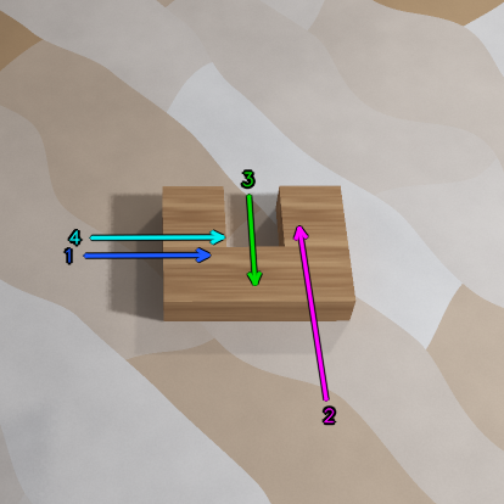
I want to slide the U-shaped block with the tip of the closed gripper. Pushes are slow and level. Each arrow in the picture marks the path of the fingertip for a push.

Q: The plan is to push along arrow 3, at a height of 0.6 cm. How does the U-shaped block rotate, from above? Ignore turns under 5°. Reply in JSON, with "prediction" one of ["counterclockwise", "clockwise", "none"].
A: {"prediction": "none"}
